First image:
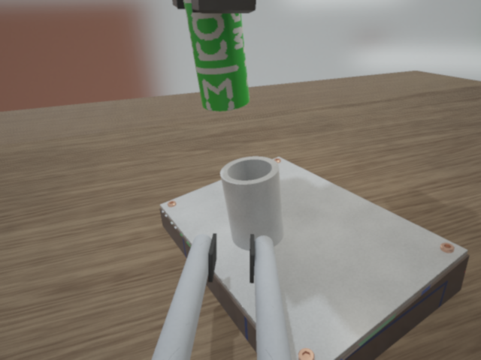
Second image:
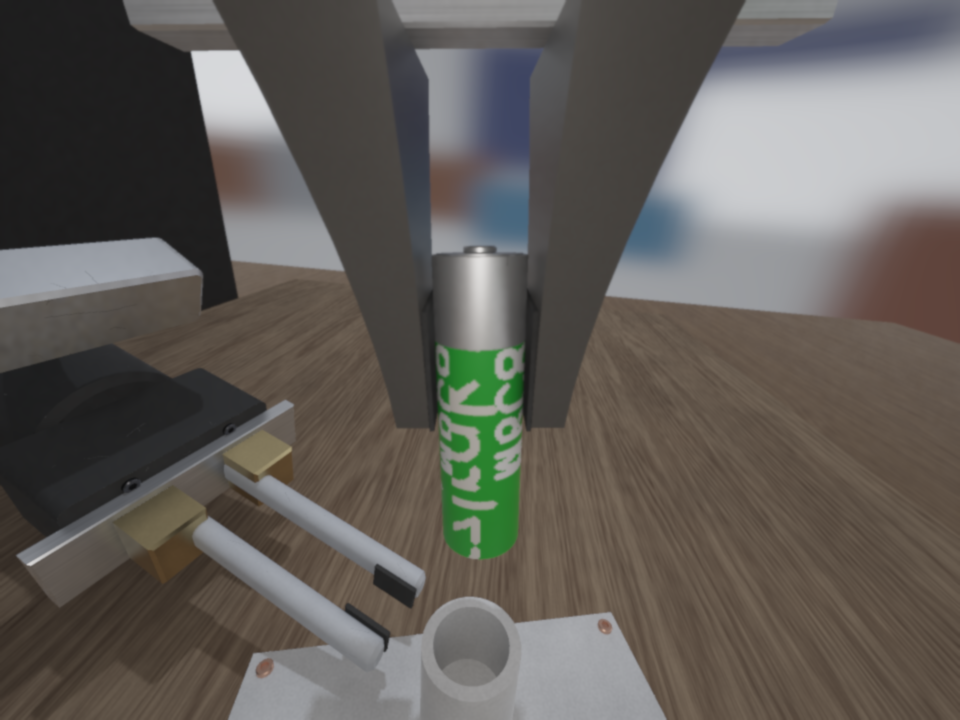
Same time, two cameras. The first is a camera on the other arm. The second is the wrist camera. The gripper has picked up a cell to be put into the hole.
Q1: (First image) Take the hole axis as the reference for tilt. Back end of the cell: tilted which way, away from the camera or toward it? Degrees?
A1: Toward the camera, 4°
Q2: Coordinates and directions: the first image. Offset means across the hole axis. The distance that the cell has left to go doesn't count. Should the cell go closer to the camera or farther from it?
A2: Farther
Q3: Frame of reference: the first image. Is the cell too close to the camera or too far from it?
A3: Too close
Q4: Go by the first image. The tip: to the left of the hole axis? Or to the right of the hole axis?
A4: left
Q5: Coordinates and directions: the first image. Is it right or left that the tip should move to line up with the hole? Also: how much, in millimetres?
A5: 5.6 mm right
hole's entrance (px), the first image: [249, 169]
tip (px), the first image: [226, 103]
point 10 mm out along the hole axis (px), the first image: [246, 148]
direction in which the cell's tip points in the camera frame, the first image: [0.09, 0.84, 0.53]
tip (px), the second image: [480, 530]
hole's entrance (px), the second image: [471, 642]
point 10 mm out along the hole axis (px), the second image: [473, 614]
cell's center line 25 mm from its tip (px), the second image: [480, 439]
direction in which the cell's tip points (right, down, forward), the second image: [0.00, 0.95, 0.32]
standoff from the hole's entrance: 30.6 mm
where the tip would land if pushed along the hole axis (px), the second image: [473, 620]
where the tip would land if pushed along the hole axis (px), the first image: [236, 172]
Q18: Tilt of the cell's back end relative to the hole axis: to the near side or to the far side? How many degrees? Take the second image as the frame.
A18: 0°
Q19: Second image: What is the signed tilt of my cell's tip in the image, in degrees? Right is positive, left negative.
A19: 4°
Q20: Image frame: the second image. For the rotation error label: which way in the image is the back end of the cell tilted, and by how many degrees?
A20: Left, 4°
